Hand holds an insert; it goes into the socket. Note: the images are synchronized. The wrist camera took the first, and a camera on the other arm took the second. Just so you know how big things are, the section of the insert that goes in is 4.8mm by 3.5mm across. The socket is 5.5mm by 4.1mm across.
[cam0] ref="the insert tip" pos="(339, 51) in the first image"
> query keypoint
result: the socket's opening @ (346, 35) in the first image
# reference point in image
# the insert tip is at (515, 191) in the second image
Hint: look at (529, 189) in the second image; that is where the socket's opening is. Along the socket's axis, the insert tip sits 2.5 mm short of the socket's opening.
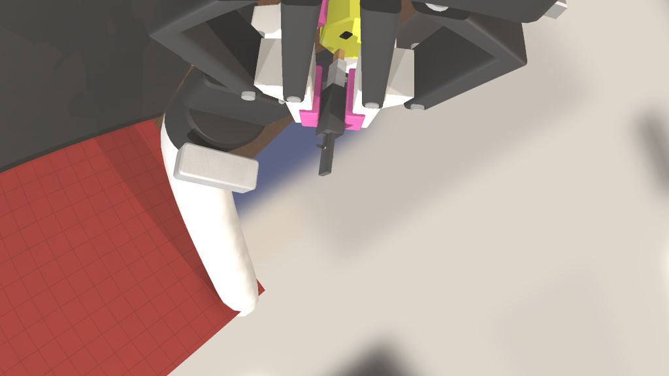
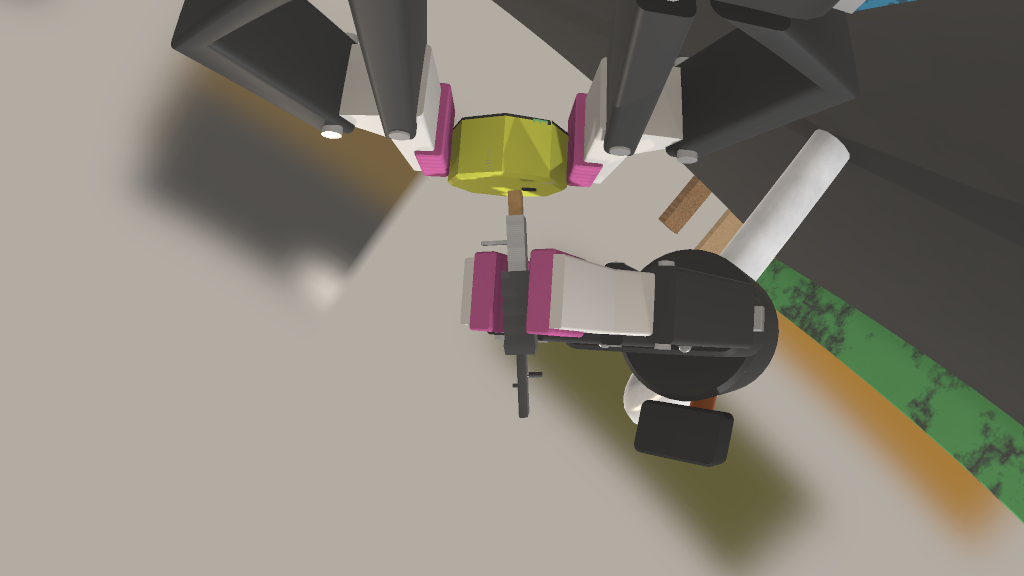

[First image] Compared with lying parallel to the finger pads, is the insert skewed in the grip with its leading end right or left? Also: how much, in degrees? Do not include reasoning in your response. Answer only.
Right, 2 deg
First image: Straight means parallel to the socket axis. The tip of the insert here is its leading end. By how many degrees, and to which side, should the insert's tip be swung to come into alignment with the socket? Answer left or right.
5 degrees, left
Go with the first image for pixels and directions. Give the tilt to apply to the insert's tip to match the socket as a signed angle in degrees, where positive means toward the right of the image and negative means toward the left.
-5°
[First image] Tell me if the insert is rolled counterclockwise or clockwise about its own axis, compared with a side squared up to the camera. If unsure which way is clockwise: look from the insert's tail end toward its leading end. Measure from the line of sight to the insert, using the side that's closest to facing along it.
Clockwise
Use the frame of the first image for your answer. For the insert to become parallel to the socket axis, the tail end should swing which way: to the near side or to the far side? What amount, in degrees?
Far side, 3 deg
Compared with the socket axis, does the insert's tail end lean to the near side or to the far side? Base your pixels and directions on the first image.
Near side
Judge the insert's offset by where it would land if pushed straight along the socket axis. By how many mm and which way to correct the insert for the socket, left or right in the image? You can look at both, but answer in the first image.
2.7 mm right
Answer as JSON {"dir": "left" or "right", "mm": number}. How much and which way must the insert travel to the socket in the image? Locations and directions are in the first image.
{"dir": "right", "mm": 2.7}
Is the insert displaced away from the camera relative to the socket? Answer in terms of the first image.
Yes
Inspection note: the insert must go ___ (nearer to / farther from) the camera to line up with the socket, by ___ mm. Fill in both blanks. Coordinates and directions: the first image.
Nearer to, 9.4 mm
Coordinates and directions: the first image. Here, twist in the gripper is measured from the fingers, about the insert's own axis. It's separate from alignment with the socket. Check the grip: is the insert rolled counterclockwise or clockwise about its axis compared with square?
Clockwise
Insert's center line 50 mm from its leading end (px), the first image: (326, 156)
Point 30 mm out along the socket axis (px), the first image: (345, 97)
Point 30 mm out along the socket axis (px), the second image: (522, 299)
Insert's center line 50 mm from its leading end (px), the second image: (523, 387)
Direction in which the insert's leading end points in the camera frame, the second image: [-0.04, -1.00, 0.01]
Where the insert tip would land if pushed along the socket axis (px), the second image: (515, 182)
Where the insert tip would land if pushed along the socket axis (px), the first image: (339, 47)
